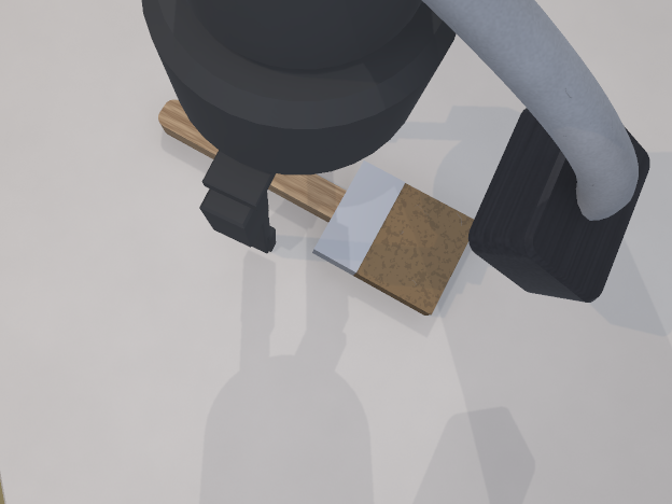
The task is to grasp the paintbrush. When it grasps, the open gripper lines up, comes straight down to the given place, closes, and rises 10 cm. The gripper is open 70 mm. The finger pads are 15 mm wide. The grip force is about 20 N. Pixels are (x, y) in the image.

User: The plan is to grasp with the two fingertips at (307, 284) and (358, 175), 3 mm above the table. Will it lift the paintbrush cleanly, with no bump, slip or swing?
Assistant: No.
